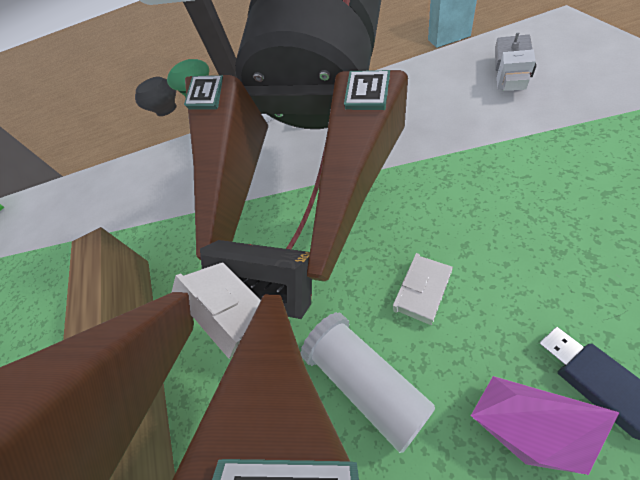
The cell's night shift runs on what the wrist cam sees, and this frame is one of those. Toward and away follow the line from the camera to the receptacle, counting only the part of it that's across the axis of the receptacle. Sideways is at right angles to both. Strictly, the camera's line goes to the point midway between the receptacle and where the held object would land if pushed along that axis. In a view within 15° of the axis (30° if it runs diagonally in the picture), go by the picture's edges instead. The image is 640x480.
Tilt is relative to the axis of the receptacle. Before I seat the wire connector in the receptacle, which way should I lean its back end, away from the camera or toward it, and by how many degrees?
Toward the camera, by 12 degrees.
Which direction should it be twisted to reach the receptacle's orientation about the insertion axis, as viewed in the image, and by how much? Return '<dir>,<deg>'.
counterclockwise,27
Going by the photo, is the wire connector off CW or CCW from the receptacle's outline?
It's off 27° CW.
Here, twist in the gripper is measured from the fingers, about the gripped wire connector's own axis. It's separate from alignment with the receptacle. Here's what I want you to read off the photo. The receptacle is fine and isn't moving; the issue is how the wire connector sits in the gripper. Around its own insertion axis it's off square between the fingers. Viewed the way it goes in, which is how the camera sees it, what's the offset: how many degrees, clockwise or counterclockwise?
27 degrees clockwise
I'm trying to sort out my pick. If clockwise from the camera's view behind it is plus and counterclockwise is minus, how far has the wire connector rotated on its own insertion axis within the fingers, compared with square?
27°
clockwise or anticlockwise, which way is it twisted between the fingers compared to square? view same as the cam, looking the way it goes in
clockwise
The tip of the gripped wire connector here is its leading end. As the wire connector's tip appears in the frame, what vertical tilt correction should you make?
Tip tilted up
